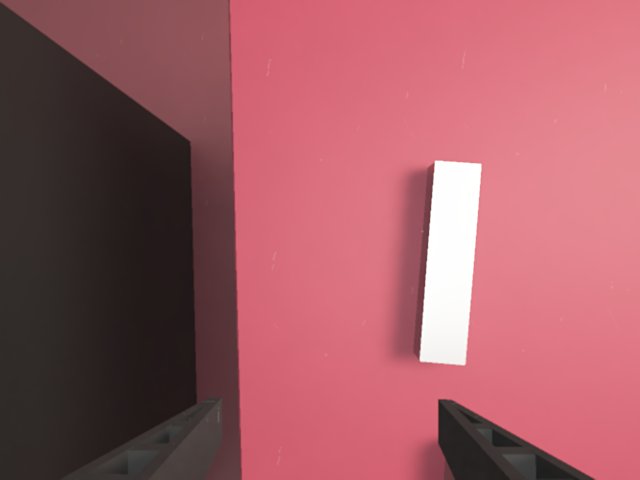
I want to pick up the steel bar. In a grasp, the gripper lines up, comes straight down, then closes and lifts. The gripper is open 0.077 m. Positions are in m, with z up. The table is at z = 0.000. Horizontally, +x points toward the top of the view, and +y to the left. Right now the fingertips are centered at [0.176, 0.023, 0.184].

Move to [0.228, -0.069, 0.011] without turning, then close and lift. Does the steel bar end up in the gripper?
Yes.

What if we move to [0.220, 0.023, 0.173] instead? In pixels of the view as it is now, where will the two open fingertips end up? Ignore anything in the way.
[229, 291] and [429, 291]

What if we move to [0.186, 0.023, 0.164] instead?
[235, 371] and [423, 372]

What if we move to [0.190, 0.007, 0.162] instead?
[276, 360] and [463, 361]

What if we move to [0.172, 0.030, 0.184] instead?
[203, 429] and [419, 431]

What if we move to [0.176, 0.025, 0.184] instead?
[218, 419] and [434, 421]

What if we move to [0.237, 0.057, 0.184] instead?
[130, 249] and [343, 249]

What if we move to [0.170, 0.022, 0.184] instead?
[224, 436] and [440, 438]
